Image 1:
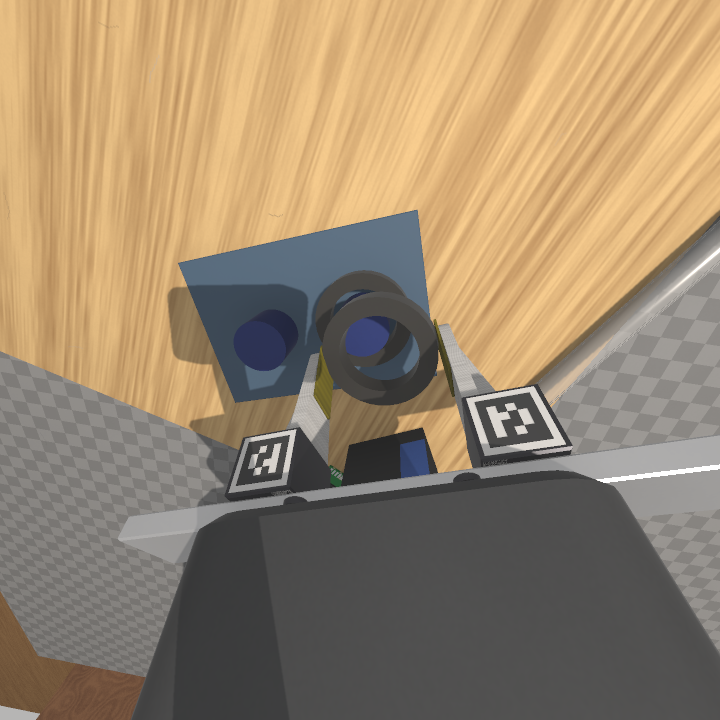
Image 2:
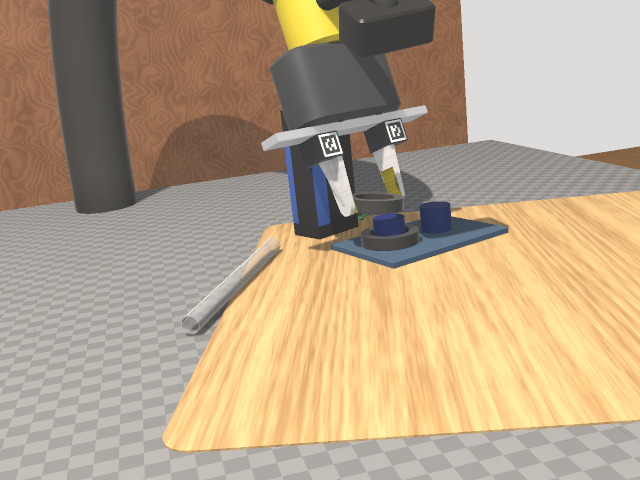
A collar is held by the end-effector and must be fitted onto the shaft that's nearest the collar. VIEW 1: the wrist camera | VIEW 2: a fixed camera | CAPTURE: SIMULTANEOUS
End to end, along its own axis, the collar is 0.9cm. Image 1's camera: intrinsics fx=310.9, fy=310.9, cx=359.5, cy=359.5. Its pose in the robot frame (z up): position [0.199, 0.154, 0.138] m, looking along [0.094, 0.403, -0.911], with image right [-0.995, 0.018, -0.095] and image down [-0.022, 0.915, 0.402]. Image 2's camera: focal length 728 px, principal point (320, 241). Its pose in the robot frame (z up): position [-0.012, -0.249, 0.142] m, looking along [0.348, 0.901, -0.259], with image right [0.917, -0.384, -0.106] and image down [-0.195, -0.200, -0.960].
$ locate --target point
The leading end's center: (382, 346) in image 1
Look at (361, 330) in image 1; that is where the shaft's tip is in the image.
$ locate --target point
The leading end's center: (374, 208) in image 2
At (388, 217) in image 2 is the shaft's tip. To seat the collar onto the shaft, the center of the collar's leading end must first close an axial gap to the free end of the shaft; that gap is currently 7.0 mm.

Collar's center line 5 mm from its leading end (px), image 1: (379, 351)
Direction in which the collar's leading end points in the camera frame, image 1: [0.22, -0.40, 0.89]
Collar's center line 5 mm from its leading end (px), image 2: (374, 201)
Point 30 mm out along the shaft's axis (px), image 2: (384, 174)
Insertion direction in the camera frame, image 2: [0.11, 0.96, 0.26]
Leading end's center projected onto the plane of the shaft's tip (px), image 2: (375, 218)
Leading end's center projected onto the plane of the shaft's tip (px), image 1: (382, 339)

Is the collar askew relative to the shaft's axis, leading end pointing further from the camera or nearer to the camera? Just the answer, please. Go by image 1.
Nearer

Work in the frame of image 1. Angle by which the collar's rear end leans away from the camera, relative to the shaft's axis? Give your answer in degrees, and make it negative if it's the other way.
+2

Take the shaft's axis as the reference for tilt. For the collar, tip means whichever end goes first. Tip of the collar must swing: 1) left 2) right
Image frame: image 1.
1

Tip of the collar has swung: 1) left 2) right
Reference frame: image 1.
2

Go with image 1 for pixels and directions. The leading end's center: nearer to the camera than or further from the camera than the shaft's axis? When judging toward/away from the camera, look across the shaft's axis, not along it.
Further

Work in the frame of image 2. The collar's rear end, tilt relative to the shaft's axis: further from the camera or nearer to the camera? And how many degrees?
Further, 4 degrees

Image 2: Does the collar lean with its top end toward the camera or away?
away
